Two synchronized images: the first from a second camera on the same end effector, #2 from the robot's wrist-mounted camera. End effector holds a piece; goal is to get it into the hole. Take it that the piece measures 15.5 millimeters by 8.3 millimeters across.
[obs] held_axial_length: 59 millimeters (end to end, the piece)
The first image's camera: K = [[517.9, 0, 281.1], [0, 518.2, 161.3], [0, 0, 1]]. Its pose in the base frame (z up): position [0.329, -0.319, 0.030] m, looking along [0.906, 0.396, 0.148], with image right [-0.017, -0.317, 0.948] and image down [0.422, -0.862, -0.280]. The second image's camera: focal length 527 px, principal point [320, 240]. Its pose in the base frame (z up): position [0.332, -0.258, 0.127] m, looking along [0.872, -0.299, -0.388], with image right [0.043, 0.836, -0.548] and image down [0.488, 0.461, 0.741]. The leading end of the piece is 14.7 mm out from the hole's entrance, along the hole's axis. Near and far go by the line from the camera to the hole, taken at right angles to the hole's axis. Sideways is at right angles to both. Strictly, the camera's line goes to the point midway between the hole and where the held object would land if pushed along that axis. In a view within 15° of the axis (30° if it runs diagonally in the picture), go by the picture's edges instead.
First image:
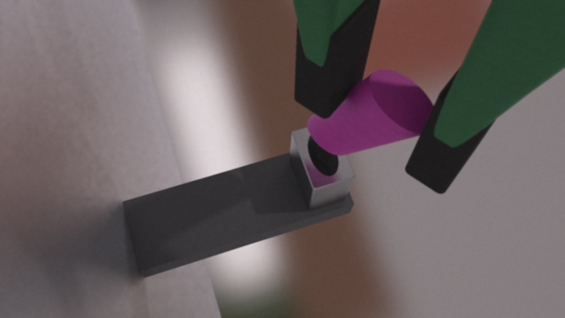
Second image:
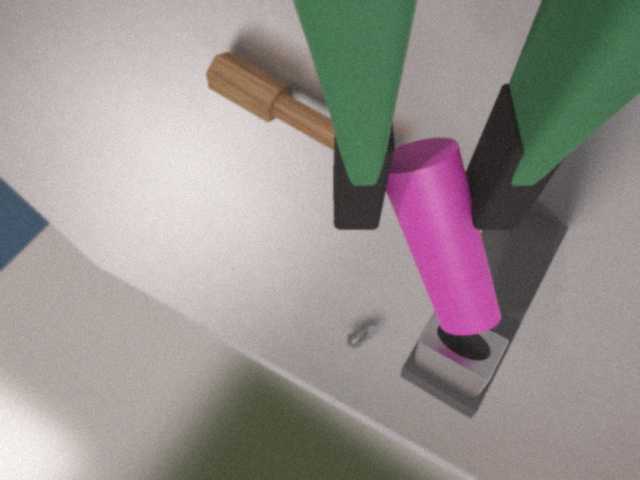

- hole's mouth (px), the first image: [323, 153]
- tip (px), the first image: [328, 135]
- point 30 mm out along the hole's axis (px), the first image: [334, 107]
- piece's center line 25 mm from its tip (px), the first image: [352, 124]
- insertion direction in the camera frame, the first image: [-0.03, 0.40, 0.92]
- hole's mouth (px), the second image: [463, 341]
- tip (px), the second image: [470, 320]
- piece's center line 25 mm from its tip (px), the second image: [451, 263]
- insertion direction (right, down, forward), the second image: [0.07, 0.50, 0.86]
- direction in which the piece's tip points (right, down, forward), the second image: [0.37, 0.62, 0.69]
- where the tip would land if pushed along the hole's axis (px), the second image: [461, 339]
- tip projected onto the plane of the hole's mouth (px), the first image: [323, 155]
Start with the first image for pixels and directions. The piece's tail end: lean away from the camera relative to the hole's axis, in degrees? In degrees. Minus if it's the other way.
-18
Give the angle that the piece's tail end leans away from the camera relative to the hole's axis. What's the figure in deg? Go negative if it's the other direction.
-18
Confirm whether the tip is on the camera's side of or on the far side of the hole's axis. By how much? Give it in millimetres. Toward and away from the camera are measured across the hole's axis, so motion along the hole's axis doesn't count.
0.7 mm to the camera's side
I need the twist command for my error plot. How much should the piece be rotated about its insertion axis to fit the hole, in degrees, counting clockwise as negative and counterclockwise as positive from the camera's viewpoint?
-33°
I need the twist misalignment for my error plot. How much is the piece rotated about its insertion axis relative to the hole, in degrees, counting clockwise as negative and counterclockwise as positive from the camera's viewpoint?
33°
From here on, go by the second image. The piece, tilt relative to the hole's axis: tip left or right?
right
